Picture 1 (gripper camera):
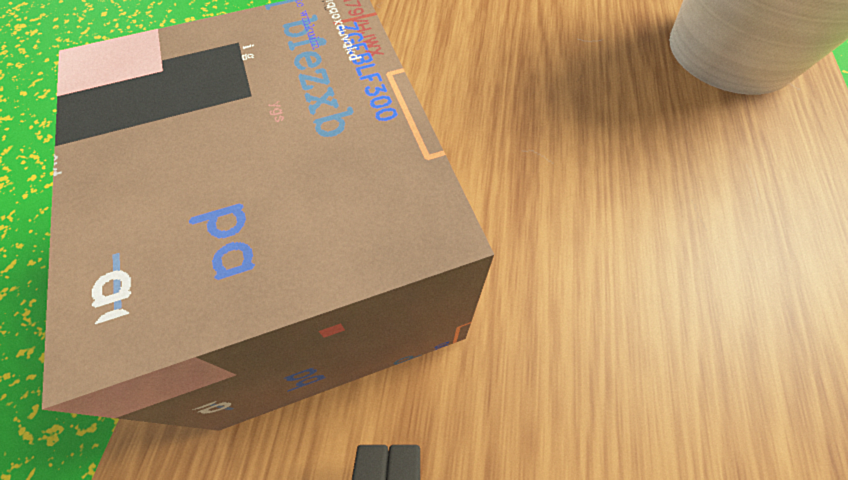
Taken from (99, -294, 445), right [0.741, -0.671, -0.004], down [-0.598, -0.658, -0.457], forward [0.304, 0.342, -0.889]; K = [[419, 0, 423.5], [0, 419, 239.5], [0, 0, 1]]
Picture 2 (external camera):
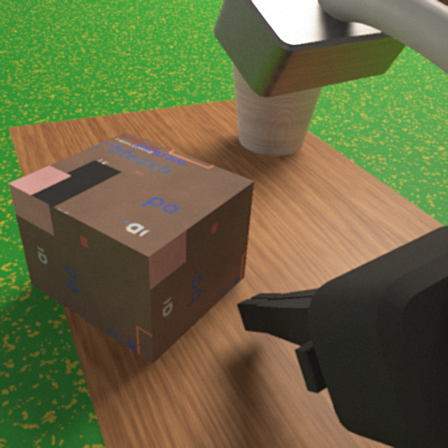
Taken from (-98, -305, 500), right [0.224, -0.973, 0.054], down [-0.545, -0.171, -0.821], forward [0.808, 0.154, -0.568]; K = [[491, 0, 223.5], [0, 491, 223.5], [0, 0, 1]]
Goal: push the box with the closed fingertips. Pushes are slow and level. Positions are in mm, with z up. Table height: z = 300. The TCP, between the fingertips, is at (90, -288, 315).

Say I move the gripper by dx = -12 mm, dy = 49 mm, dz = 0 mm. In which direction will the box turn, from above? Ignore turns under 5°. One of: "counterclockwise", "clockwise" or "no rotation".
clockwise

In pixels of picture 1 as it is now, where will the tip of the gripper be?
(256, 357)

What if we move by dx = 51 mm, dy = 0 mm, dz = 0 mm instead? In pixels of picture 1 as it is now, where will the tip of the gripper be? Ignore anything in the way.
(516, 337)

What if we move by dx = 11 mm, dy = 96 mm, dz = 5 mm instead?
(236, 209)
